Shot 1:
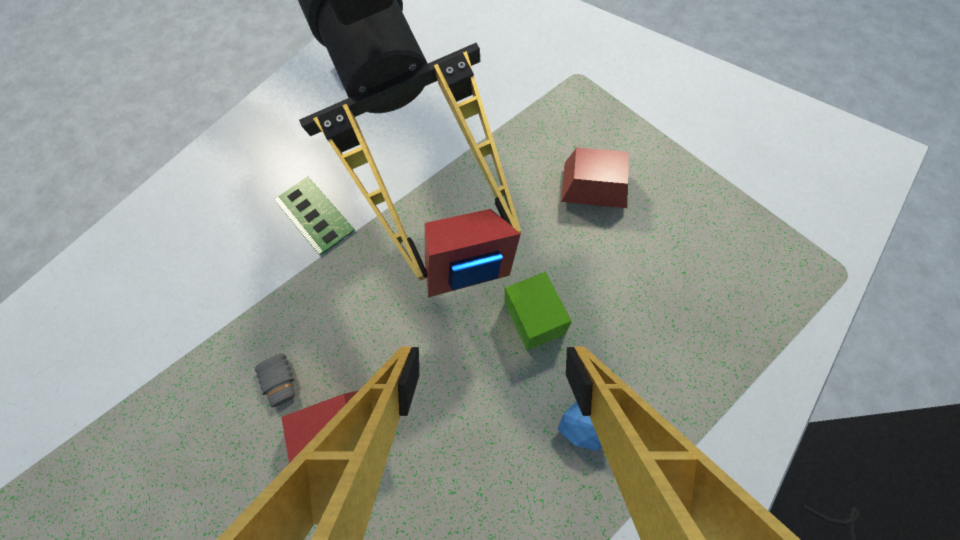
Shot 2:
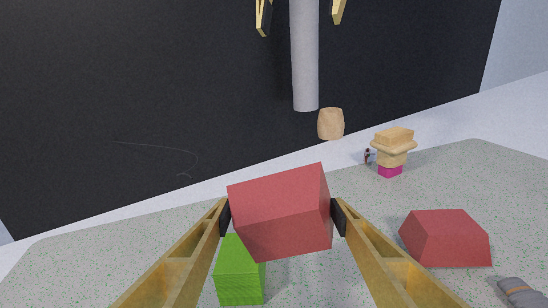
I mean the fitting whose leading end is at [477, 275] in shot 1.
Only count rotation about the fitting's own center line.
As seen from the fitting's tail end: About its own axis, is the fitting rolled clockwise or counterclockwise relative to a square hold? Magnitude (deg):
18 degrees counterclockwise
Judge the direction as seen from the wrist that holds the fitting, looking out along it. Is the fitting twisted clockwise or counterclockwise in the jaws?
counterclockwise
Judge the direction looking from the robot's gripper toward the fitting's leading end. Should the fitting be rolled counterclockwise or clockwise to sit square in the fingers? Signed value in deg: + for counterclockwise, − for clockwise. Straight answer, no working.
-18
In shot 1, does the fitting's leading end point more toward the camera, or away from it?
toward
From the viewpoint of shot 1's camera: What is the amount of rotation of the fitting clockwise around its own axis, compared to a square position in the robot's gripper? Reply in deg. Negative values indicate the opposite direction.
+18
